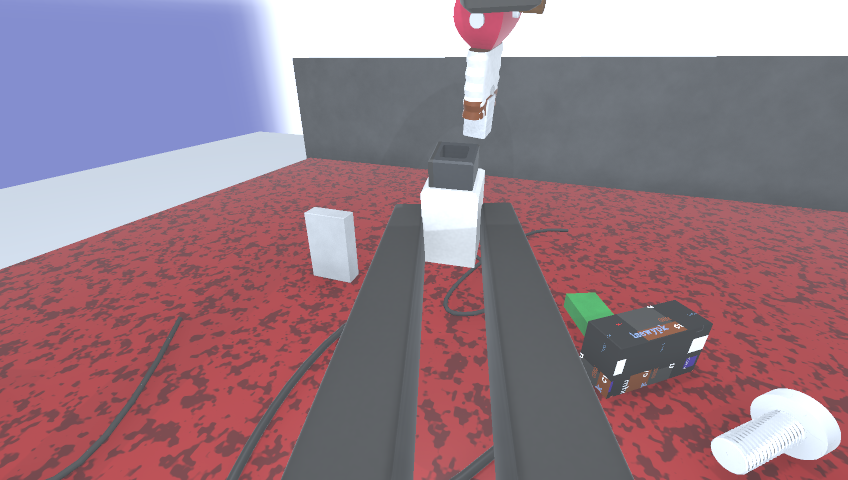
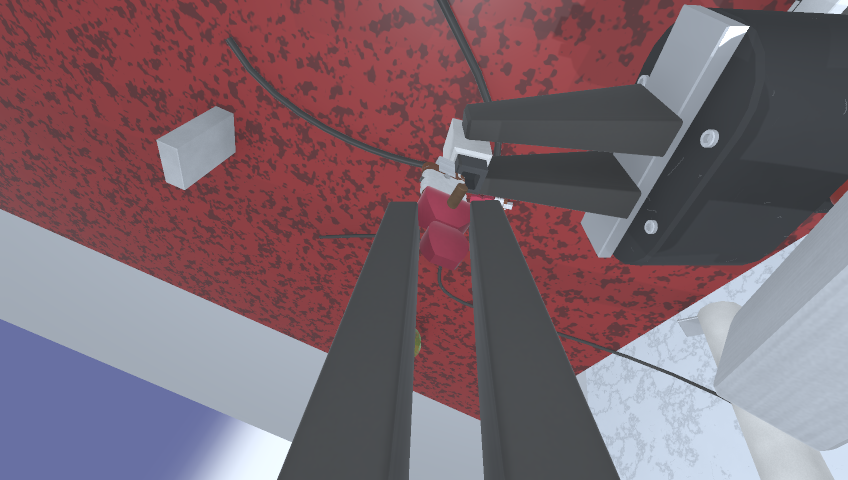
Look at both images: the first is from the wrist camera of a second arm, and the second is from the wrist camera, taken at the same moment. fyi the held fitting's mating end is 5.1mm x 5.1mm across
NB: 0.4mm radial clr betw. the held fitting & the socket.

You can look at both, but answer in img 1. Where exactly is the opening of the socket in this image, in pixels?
(454, 151)
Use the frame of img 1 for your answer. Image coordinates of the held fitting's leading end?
(477, 133)
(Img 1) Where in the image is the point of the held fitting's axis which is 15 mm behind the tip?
(484, 60)
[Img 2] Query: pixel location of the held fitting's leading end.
(443, 165)
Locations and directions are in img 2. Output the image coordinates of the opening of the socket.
(468, 180)
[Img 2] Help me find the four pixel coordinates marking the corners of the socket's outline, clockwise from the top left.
(462, 171), (480, 175), (474, 190), (456, 186)
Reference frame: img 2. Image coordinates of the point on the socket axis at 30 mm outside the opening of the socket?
(476, 251)
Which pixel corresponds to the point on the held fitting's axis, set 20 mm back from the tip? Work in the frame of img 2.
(443, 205)
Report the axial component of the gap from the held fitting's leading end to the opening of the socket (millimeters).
0.3 mm
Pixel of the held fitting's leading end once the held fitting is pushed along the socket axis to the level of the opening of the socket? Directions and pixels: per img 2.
(443, 164)
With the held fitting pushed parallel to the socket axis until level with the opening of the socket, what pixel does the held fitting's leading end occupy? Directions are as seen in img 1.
(476, 134)
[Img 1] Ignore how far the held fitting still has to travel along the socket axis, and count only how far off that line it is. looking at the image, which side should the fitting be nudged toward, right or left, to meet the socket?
left
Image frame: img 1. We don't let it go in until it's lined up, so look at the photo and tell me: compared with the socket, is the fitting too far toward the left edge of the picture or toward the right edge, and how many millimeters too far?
Toward the right edge, 4.7 mm
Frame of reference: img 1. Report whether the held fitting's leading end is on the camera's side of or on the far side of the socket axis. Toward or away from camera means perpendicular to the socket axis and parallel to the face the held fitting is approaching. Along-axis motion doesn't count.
far side
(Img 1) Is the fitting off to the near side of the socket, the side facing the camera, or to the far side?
far
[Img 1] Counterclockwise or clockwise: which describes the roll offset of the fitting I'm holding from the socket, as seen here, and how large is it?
Clockwise, 12°.
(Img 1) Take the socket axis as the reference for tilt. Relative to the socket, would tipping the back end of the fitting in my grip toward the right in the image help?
No
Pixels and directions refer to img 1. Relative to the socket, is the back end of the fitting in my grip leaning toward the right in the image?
Yes
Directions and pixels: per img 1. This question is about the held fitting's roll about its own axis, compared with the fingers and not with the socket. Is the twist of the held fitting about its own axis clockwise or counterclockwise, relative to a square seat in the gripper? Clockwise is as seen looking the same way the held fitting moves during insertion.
clockwise
